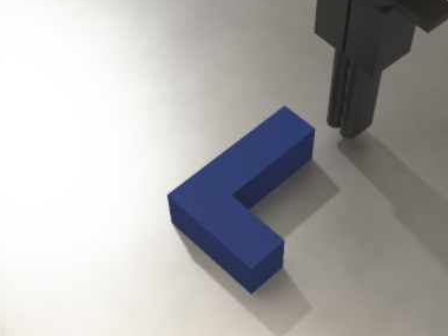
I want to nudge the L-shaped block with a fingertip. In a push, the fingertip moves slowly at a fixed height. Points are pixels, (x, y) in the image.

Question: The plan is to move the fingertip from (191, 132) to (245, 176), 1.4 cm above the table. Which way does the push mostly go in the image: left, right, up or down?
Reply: right

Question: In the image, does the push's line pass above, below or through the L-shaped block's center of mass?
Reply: Above it

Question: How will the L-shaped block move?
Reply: It slides, and turns clockwise by about 10° (seen from above).
